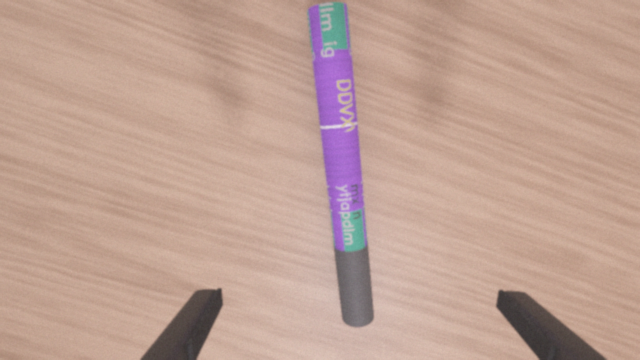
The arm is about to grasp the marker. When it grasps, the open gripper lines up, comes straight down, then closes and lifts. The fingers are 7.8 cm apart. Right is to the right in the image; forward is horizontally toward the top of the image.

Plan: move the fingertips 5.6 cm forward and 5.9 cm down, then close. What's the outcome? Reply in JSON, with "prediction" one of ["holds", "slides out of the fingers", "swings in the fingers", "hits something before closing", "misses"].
{"prediction": "holds"}
